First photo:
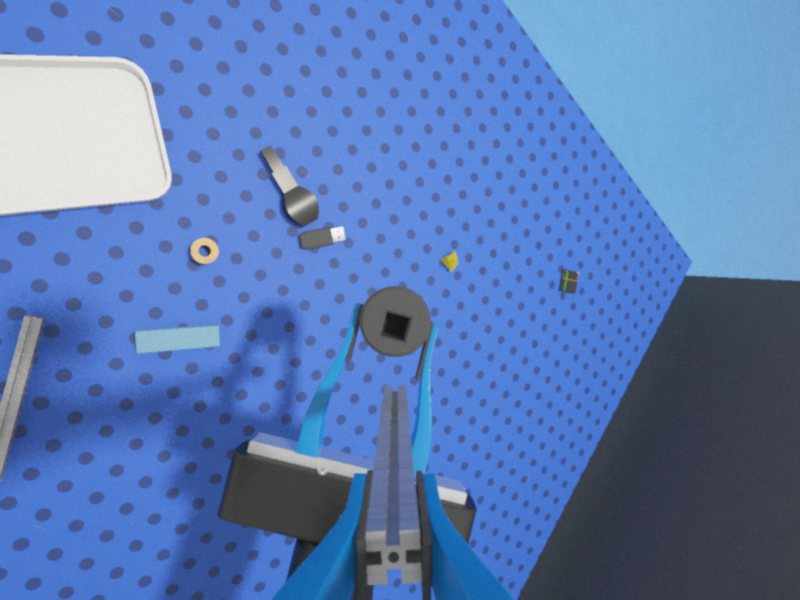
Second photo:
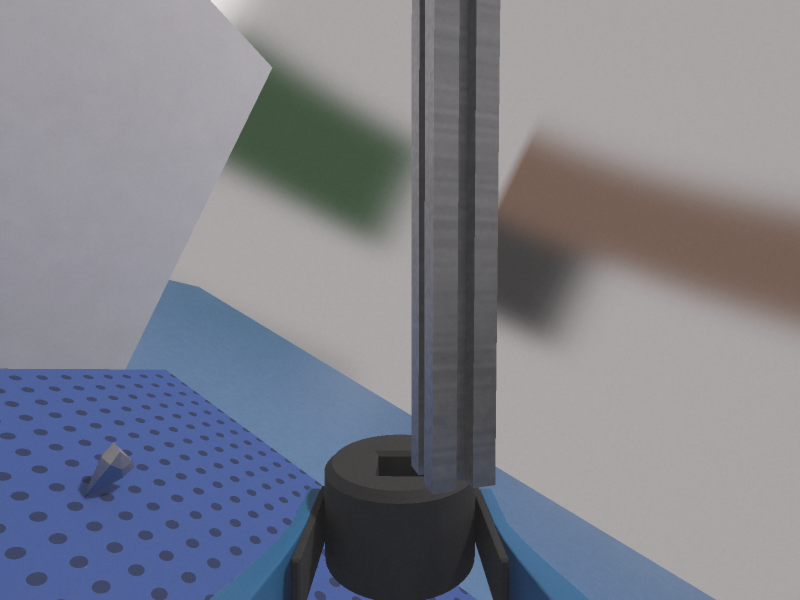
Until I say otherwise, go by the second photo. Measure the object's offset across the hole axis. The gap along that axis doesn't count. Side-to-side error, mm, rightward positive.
9.0 mm
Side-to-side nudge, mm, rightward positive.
-9.0 mm
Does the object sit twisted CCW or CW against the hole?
It sits twisted 17° CCW.
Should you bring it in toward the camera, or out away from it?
Out away from it
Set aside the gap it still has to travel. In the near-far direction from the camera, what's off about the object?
It's too near the camera.
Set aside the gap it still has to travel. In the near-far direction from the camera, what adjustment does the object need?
Move it farther from the camera.
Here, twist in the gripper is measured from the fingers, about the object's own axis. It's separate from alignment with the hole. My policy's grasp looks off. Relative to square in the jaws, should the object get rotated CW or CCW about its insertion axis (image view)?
CW
